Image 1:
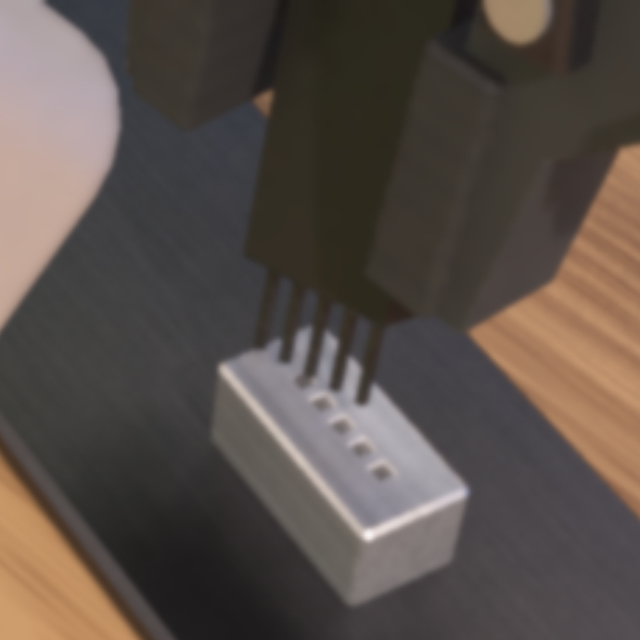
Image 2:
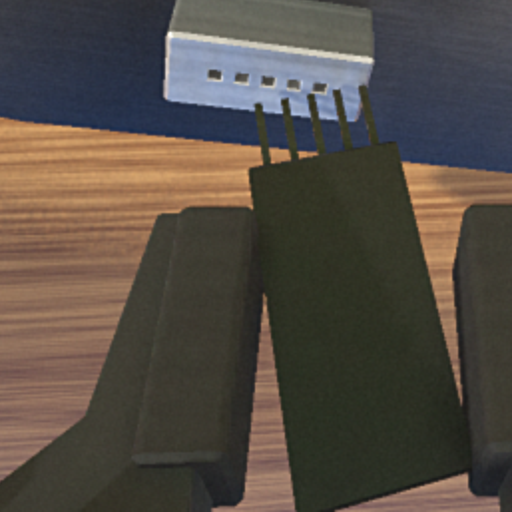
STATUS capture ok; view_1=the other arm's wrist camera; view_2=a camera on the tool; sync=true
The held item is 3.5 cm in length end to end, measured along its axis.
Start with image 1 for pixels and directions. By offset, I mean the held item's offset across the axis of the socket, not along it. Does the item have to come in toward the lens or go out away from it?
in

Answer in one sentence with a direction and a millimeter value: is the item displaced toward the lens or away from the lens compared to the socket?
It is displaced 3.0 mm away from the lens.

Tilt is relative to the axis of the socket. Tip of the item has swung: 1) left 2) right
1

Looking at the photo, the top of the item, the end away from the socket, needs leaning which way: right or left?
left

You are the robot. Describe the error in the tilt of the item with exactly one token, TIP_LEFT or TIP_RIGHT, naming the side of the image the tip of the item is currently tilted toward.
TIP_LEFT

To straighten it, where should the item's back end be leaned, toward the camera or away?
It should be leaned toward the camera.

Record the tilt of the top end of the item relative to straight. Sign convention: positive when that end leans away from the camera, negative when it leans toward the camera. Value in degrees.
21°

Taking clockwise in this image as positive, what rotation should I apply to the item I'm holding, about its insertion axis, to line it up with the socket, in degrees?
+11°

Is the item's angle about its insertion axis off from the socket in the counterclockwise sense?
Yes.

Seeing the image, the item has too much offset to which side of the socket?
The left

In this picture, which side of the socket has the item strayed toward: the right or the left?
It has strayed toward the left.
